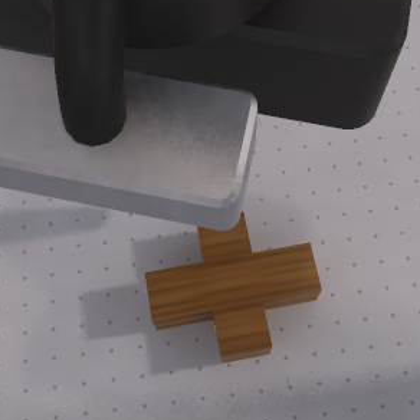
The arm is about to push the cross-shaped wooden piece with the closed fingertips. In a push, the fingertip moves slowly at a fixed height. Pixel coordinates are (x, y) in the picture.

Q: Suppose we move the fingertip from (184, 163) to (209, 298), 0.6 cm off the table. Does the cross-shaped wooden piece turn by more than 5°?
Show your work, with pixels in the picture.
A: In the picture, it goes mostly down.
The center of mass is at (232, 287).
The push's line passes left of the center of mass.
Pushing down, left of the center of mass, turns it counterclockwise.
Answer: Yes.
